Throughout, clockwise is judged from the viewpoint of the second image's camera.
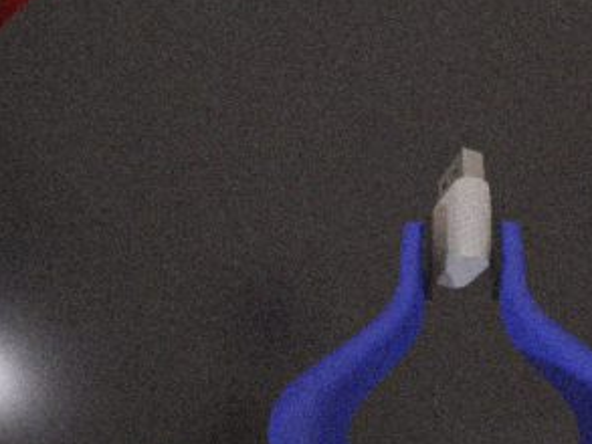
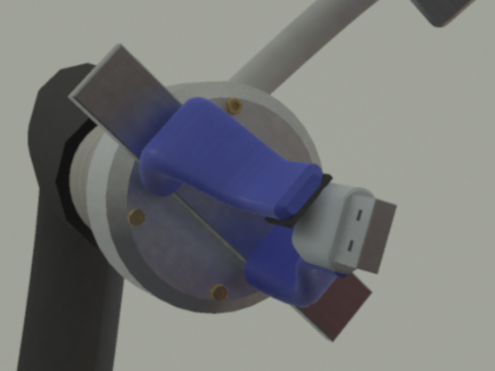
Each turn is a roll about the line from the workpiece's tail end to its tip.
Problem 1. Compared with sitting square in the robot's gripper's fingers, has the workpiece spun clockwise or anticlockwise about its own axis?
Anticlockwise
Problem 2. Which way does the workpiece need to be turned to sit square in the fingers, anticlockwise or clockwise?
Clockwise
